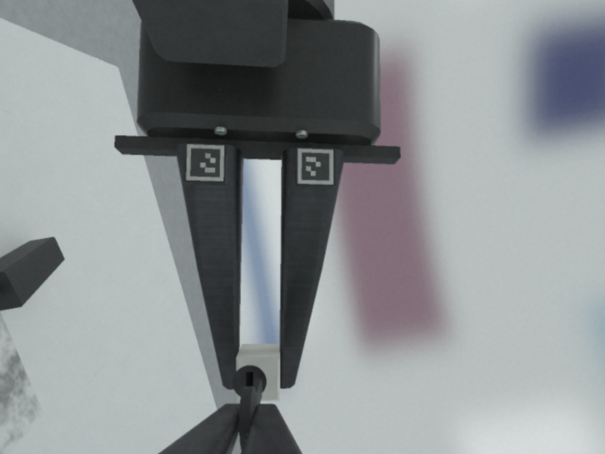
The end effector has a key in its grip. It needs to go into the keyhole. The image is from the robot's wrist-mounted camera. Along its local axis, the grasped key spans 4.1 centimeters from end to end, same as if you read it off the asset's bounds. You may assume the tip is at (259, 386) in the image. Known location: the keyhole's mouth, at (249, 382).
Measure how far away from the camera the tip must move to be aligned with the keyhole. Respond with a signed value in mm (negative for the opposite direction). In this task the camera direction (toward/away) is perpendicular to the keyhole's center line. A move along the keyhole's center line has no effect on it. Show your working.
Tip at (259, 386), keyhole at (249, 382)
Gap along the axis ≈ 6.2 mm
Pushed straight in, it lands at (259, 381)
Its miss has a component of 1.6 px toward the camera
Scale that way ≈ 2.54 px/mm
Offset = 1.6 / 2.54 = 0.6 mm
So: 0.6
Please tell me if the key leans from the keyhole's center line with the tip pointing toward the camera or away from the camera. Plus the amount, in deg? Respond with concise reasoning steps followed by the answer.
Tip at (259, 386)
30 mm back along its center line: (249, 417)
If it were straight, that would be at (256, 414)
The difference has a component of 3.3 px away from the camera
At about 3.3 px/mm, that's 3.3 / 3.3 = 1.0 mm
Its back end leans asin(1.0 / 30) = 2° that way, so its tip points toward the camera
So: Toward, 2°
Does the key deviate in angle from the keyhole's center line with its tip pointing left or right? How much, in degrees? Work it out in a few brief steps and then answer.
Tip at (259, 386)
30 mm back along its center line: (249, 417)
If it were straight, that would be at (256, 414)
The difference has a component of 6.3 px left
At about 3.29 px/mm, that's 6.3 / 3.29 = 1.9 mm
Its back end leans asin(1.9 / 30) = 4° that way, so its tip points right
So: Right, 4°
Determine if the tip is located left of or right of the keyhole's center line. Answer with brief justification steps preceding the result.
Tip at (259, 386), keyhole at (249, 382)
Gap along the axis ≈ 6.2 mm
Pushed straight in, it lands at (259, 381)
Its miss has a component of 10.2 px right
Scale that way ≈ 2.54 px/mm
Offset = 10.2 / 2.54 = 4.0 mm
So: Right
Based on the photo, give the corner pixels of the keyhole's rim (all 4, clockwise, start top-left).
(246, 371), (253, 371), (253, 392), (245, 392)
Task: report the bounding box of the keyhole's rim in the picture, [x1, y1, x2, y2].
[245, 371, 253, 392]
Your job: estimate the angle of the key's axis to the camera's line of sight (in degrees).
18°
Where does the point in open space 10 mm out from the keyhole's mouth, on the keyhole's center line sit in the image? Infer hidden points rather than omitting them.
(248, 389)
